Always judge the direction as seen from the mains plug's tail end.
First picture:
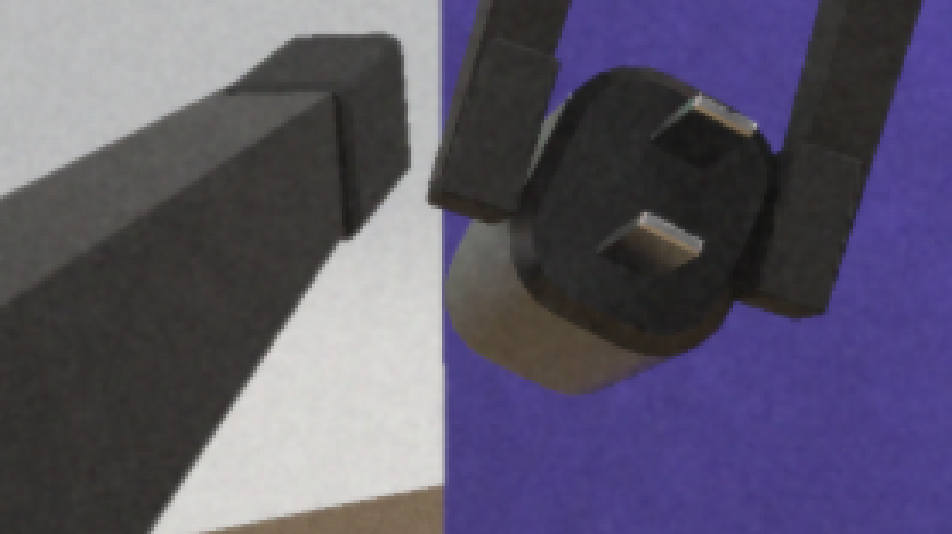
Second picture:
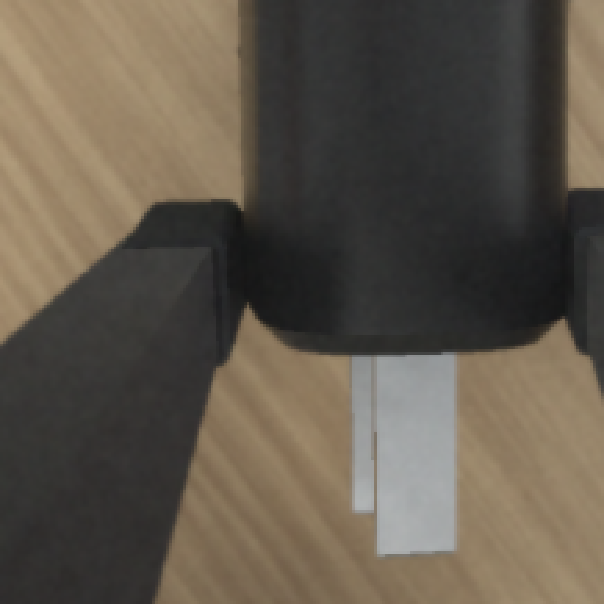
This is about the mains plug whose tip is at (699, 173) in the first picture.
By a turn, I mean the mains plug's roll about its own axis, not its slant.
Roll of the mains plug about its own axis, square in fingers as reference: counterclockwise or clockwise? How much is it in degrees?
10 degrees counterclockwise

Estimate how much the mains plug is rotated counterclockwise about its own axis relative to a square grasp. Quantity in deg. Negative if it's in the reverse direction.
10
